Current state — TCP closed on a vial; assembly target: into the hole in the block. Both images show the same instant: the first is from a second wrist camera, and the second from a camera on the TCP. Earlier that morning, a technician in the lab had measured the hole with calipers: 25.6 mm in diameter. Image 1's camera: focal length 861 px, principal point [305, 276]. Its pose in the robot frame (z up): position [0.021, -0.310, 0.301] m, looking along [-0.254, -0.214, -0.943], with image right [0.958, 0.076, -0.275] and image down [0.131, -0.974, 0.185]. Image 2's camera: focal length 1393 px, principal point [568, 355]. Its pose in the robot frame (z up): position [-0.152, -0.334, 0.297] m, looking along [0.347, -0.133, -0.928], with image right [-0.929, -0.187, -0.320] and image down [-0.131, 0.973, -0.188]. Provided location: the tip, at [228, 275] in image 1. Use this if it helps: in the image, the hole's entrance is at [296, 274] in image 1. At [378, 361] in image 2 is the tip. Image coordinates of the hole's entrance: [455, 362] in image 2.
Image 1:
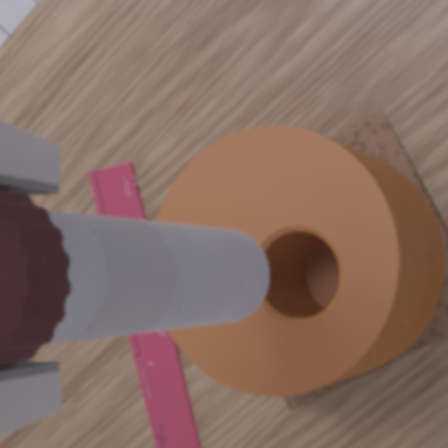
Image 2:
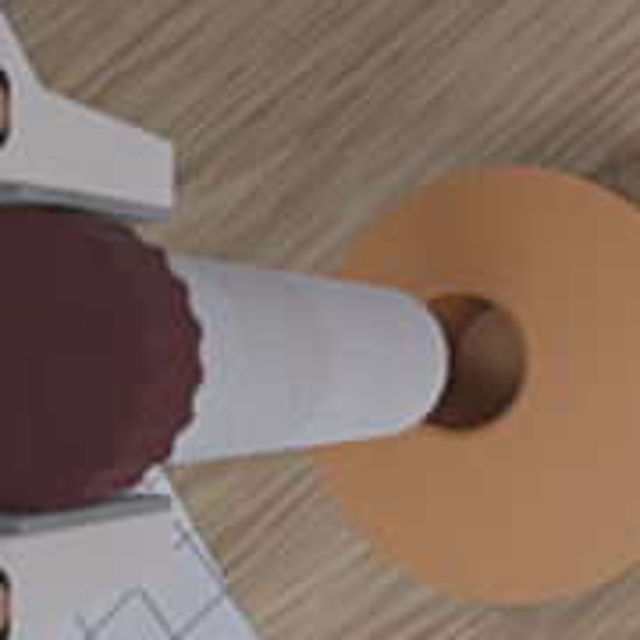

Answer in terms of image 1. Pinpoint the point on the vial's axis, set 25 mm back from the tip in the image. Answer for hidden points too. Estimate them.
[176, 276]
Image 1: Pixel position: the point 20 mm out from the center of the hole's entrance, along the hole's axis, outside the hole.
[268, 275]
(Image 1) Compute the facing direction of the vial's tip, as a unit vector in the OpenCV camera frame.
[0.37, -0.01, 0.93]
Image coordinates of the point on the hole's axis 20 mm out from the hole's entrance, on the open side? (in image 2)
[417, 362]
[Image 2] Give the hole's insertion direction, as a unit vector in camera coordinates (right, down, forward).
[0.24, 0.01, 0.97]
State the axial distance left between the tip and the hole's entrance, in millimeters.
40.9
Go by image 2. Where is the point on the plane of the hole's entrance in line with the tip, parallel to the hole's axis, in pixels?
[461, 362]
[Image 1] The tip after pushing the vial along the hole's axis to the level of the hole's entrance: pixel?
[292, 275]
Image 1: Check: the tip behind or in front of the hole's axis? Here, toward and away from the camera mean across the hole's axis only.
behind
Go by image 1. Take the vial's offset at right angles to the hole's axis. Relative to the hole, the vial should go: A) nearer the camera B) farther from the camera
A
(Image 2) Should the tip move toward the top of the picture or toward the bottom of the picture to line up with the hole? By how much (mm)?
0.0 mm
